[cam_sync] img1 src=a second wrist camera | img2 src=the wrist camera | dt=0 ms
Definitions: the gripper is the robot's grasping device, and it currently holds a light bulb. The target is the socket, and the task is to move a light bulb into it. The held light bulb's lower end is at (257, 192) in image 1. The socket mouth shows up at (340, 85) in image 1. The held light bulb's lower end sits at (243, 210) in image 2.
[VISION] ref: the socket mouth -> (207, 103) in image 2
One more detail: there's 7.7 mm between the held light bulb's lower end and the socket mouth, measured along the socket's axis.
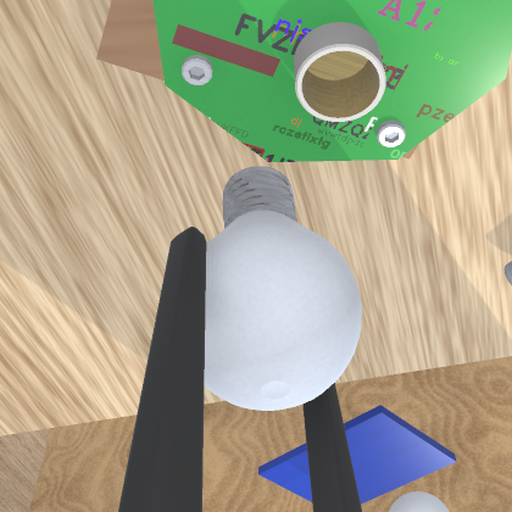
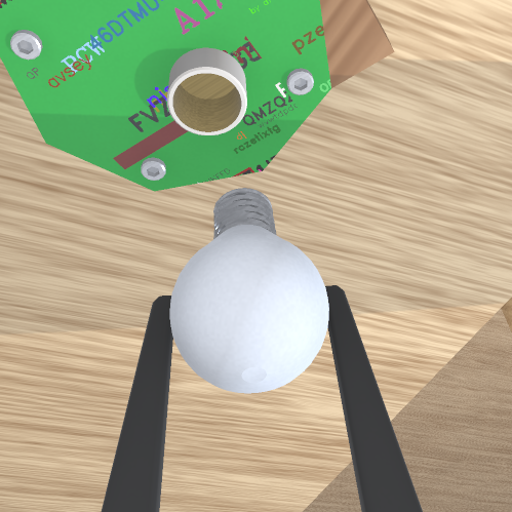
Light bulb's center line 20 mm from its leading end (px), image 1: (264, 263)
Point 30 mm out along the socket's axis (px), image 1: (355, 188)
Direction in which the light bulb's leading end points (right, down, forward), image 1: [-0.09, -0.60, 0.79]
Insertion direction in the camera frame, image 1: [-0.02, -0.64, 0.77]
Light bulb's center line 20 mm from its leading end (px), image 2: (247, 269)
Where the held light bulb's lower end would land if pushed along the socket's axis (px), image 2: (242, 189)
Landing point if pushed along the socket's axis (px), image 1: (258, 168)

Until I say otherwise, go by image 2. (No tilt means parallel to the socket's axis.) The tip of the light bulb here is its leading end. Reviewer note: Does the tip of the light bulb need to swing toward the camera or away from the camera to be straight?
The tip needs to swing 5° toward the camera.

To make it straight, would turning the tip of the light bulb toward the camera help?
Yes

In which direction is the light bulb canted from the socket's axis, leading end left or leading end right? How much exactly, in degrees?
0°

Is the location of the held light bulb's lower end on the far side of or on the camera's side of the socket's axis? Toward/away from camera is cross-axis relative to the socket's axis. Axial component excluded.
Far side

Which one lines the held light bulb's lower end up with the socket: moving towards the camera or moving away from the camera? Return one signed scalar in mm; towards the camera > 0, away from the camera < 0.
24
